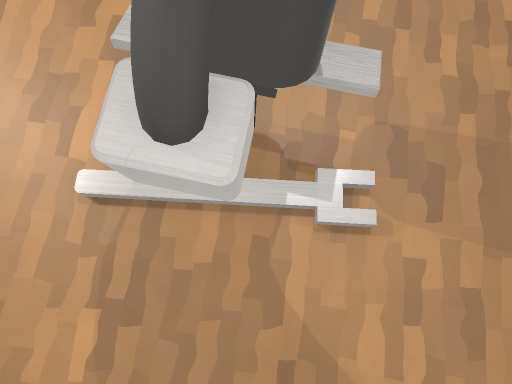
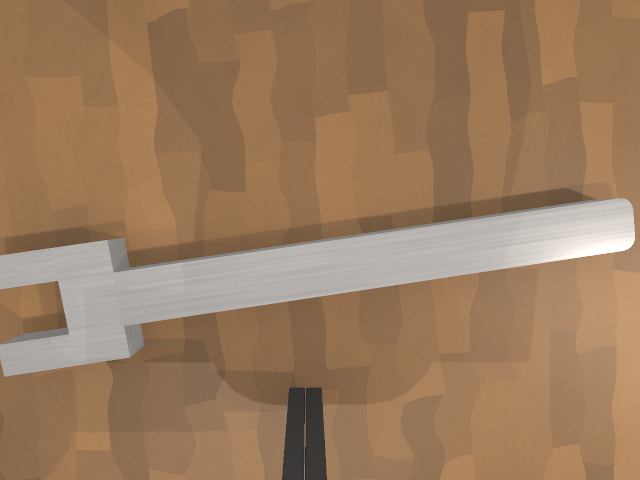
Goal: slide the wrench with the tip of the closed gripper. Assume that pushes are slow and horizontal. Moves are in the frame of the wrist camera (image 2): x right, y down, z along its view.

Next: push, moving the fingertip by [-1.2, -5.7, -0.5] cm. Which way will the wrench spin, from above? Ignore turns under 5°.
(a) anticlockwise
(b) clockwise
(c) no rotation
b

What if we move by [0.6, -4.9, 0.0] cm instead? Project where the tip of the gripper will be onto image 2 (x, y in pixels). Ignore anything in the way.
[326, 228]
